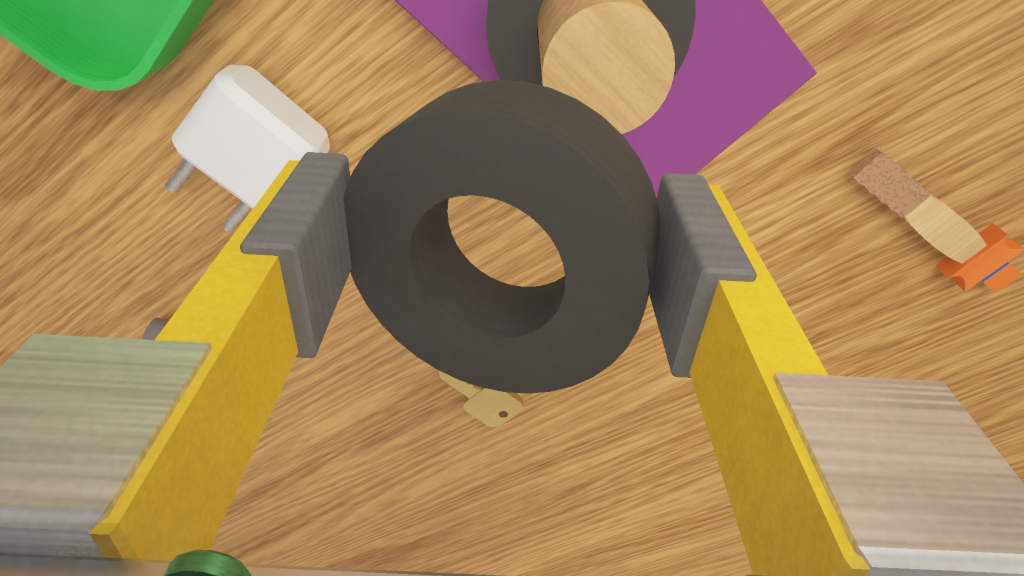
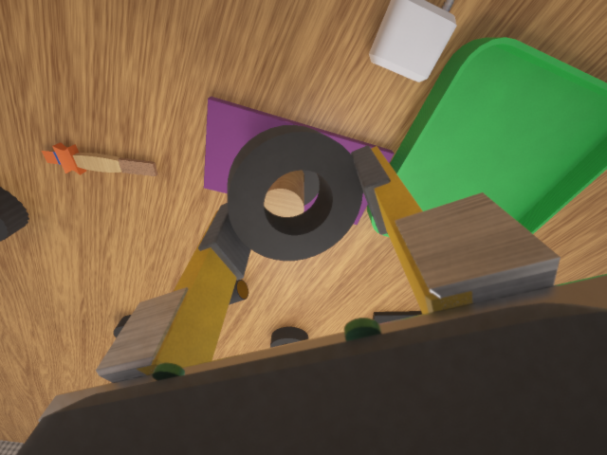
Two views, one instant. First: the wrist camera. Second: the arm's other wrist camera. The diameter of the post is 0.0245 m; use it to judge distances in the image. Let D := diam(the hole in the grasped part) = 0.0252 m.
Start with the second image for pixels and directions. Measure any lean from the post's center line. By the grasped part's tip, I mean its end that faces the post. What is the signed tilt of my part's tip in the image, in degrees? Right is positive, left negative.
-14.3°
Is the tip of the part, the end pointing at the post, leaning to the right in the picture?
No
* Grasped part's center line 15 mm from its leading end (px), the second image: [299, 204]
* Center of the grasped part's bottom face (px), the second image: [290, 189]
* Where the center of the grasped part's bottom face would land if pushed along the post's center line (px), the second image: [292, 166]
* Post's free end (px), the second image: [281, 208]
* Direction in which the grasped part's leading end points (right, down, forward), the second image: [-0.26, -0.49, 0.84]
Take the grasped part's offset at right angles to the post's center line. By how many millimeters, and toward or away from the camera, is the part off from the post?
25 mm toward the camera.
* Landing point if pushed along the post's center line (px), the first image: [516, 167]
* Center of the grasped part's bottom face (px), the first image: [515, 225]
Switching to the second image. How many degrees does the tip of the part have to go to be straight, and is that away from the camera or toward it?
9.0°, toward the camera
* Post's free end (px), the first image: [608, 73]
